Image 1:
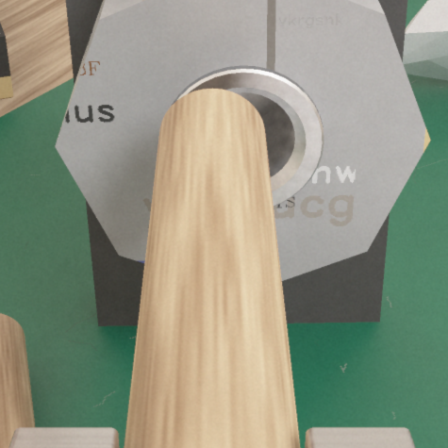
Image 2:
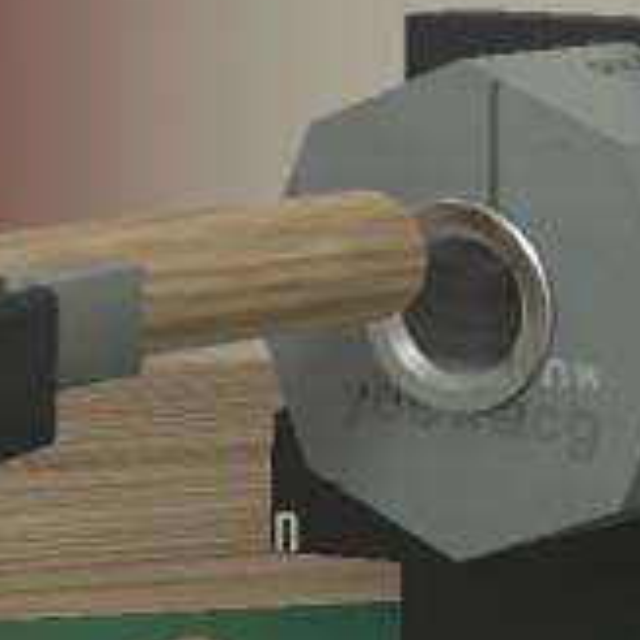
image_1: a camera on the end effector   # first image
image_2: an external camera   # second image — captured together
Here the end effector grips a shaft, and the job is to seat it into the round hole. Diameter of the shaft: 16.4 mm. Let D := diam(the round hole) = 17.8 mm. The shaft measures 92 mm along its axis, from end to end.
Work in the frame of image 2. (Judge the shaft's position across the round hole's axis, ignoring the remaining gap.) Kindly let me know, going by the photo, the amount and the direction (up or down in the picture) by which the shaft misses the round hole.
Up, 8.1 mm
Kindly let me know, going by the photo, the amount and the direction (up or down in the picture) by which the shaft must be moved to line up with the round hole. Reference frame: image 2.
Down, 8.1 mm
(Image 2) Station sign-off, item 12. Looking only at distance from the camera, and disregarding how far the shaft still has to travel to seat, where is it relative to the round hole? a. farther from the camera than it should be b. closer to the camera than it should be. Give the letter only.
a
